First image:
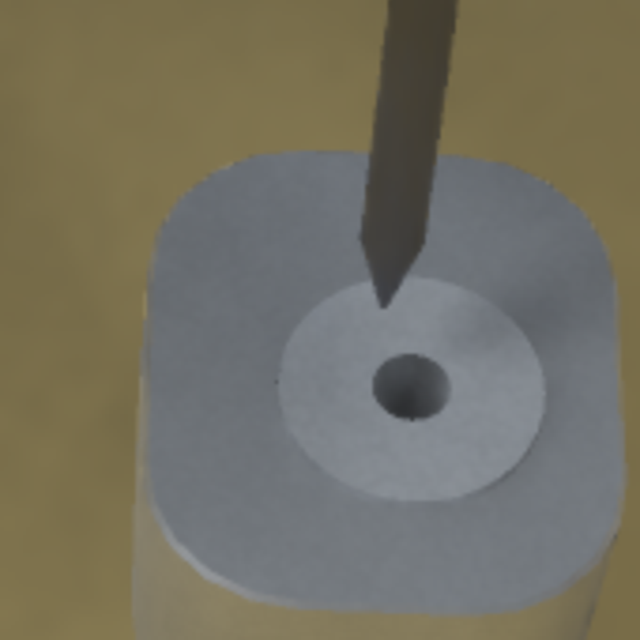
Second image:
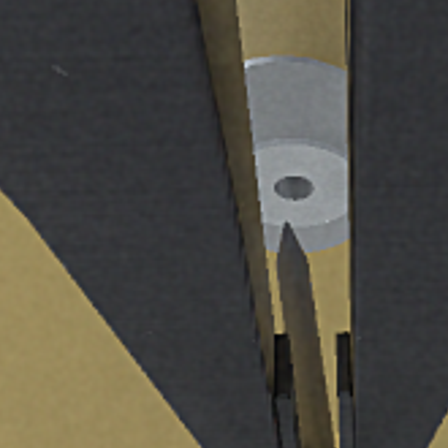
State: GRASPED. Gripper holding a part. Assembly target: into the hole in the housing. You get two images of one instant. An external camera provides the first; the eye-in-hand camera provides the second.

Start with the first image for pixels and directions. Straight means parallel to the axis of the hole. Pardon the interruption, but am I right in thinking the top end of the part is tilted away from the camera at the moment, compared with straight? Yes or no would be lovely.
Yes
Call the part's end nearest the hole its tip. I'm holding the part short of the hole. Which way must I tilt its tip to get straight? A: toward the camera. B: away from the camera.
B
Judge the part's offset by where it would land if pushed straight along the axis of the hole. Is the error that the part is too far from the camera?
Yes
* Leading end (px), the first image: (383, 305)
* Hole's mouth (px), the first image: (411, 387)
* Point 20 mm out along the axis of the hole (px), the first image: (442, 222)
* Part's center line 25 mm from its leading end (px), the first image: (419, 30)
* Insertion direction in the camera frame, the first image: [0.01, 0.48, 0.88]
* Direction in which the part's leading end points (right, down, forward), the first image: [0.00, 0.62, 0.78]
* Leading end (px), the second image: (286, 223)
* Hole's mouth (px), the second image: (294, 188)
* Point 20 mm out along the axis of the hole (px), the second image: (297, 320)
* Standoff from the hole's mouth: 7.3 mm
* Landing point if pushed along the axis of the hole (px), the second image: (285, 174)
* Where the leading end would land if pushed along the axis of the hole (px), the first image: (373, 363)
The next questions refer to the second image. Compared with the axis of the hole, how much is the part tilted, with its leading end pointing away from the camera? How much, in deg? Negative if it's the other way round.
8
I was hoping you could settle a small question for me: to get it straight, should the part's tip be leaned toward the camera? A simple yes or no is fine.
Yes
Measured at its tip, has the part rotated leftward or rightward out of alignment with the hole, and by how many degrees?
Leftward, 5°
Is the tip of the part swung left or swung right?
It's swung left.
